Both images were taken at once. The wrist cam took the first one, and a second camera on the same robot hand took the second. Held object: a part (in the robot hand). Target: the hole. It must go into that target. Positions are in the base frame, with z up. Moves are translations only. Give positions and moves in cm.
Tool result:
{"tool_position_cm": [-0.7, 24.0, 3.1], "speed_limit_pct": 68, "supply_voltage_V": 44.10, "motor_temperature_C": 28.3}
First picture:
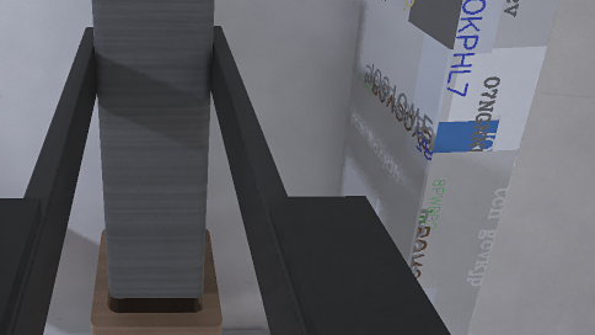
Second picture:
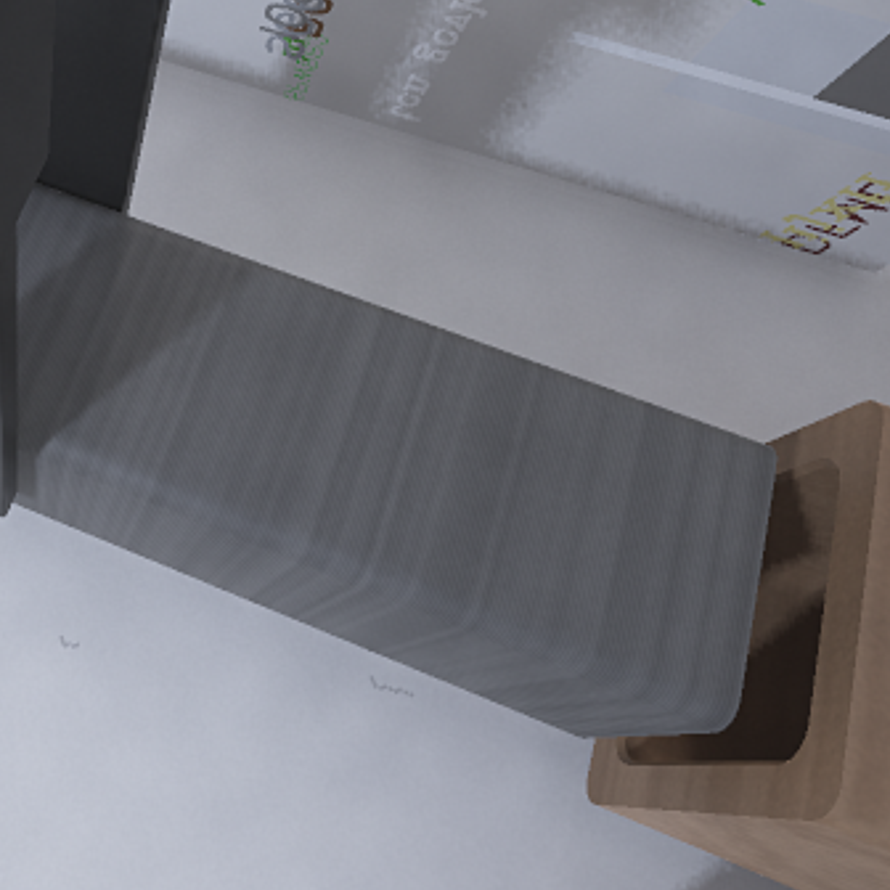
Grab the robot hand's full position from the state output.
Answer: [-0.7, 24.0, 3.1]
